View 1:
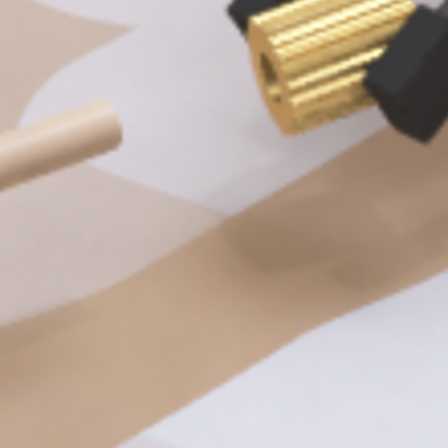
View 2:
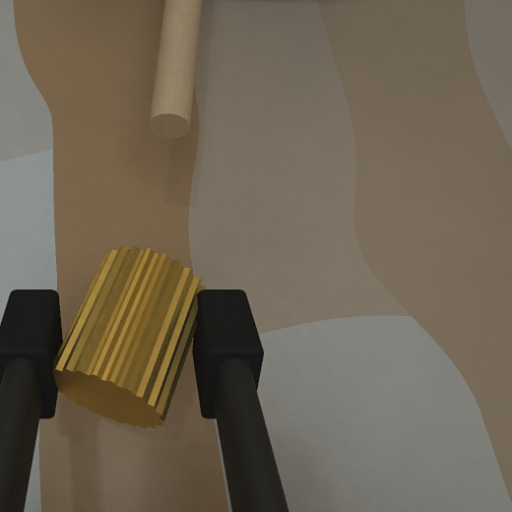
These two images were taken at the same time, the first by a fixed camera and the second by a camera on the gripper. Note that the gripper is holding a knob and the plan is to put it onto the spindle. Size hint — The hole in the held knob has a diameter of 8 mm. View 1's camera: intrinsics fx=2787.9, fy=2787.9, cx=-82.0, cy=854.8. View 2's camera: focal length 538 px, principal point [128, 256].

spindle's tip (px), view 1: [107, 124]
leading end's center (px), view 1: [270, 78]
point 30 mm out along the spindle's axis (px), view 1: [272, 65]
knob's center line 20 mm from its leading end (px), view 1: [391, 32]
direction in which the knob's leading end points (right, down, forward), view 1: [-0.93, 0.36, -0.04]
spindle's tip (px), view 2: [169, 126]
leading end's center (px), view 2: [153, 280]
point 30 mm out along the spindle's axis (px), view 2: [152, 276]
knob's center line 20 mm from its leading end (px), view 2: [109, 387]
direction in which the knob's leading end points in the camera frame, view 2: [0.36, -0.78, 0.51]
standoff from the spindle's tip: 29.9 mm
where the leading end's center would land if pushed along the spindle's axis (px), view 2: [170, 133]
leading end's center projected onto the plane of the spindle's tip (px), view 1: [106, 137]

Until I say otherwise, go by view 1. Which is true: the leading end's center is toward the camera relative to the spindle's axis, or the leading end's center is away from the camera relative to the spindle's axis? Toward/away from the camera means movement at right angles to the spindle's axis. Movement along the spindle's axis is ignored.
away

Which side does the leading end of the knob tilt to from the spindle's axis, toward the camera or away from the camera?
away

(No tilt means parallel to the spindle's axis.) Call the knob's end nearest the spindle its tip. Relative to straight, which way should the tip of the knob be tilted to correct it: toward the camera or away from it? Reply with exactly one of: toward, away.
toward

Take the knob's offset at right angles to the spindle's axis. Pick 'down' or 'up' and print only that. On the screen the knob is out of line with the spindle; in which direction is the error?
down
